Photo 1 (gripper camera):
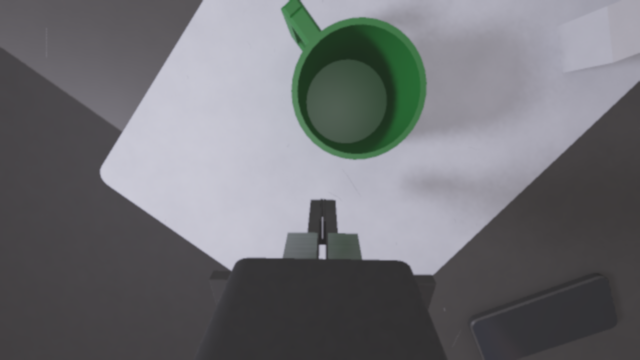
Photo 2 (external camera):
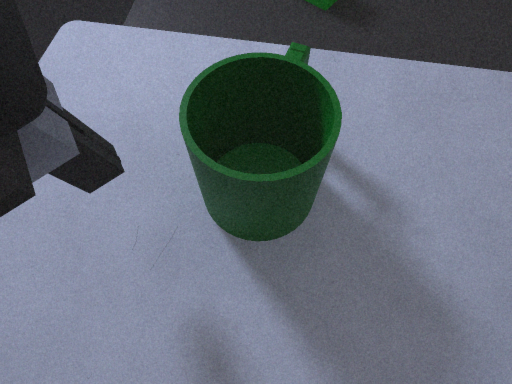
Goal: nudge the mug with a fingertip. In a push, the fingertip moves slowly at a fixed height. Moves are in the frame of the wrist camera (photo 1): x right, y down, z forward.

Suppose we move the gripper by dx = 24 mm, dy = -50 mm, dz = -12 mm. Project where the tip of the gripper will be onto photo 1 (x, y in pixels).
(358, 138)

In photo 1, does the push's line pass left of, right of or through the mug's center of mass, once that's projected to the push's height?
Right of it

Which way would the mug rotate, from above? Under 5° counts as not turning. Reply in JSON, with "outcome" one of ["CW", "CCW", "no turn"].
{"outcome": "CCW"}

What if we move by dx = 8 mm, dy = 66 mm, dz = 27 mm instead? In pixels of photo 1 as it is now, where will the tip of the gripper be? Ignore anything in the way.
(332, 285)

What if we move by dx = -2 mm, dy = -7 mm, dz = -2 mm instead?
(319, 201)
